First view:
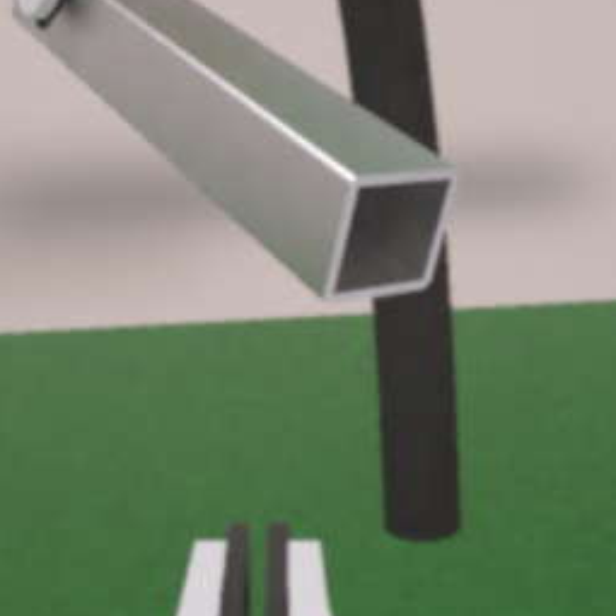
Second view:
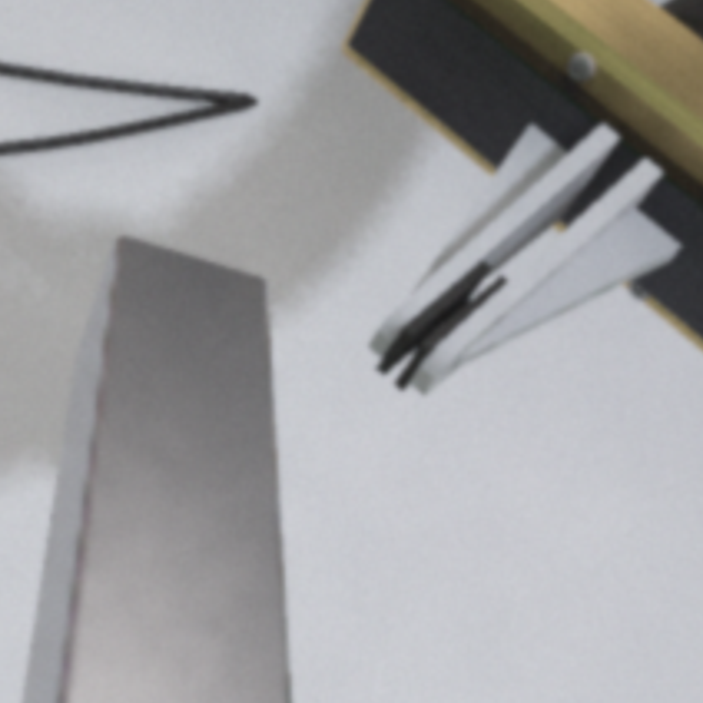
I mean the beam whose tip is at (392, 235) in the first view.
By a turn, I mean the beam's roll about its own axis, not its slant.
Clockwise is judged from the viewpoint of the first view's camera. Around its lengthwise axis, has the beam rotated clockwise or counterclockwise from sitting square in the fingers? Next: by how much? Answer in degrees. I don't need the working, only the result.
counterclockwise, 18°
